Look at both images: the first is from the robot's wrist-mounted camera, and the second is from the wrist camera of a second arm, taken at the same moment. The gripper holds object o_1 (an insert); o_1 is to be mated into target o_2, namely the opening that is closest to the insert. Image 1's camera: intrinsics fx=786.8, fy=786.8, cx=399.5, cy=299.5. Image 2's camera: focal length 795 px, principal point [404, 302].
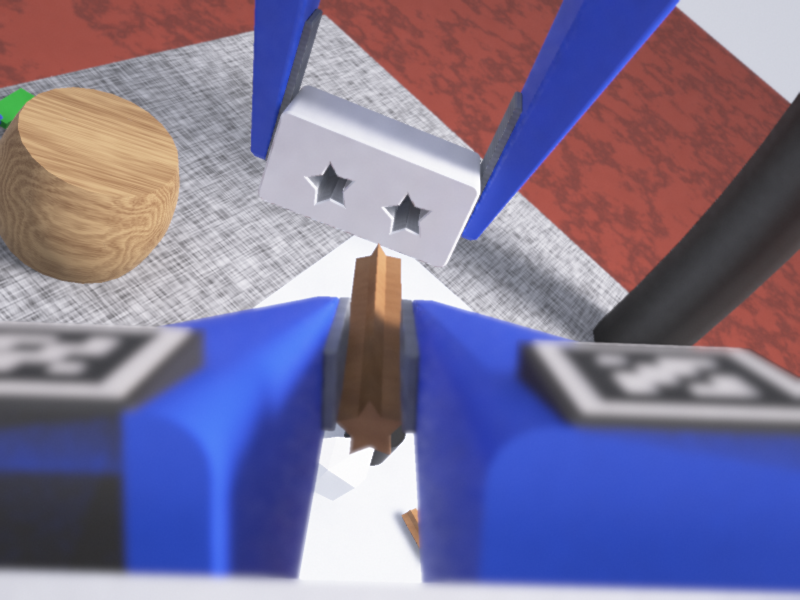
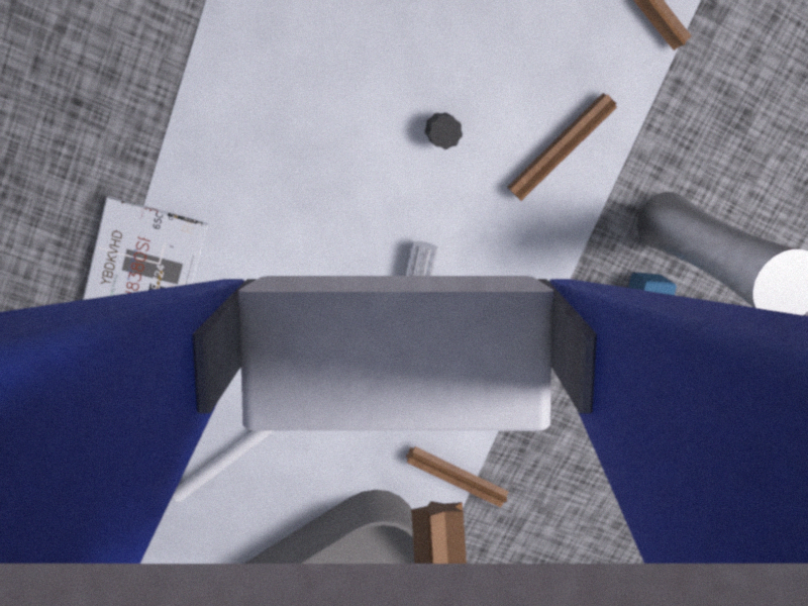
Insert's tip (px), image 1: [378, 265]
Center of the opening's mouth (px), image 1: [406, 216]
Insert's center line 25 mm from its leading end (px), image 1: [376, 309]
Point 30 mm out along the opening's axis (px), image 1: [394, 269]
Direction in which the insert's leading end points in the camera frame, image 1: [0.00, -0.43, 0.90]
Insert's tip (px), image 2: [439, 507]
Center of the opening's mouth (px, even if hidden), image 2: [458, 408]
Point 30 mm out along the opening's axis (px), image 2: [456, 554]
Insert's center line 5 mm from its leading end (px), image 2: [441, 532]
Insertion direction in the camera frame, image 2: [0.00, -0.99, -0.14]
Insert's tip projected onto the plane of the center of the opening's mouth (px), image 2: [440, 401]
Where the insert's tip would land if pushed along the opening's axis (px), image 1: [388, 226]
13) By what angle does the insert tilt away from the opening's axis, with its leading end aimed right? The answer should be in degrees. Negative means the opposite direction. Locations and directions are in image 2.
-4
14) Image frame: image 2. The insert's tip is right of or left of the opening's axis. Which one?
Left
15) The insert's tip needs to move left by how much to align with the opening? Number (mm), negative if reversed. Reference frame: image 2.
-3.5
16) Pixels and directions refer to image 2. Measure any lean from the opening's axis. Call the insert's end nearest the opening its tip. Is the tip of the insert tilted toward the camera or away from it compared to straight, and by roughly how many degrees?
Away from the camera, 7°
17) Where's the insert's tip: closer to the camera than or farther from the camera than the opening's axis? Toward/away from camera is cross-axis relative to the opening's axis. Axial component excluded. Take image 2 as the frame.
Farther
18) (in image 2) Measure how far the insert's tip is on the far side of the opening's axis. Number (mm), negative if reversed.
4.5
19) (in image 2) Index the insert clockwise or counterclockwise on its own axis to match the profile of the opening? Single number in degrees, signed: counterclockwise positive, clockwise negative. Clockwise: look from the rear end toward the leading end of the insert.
-2
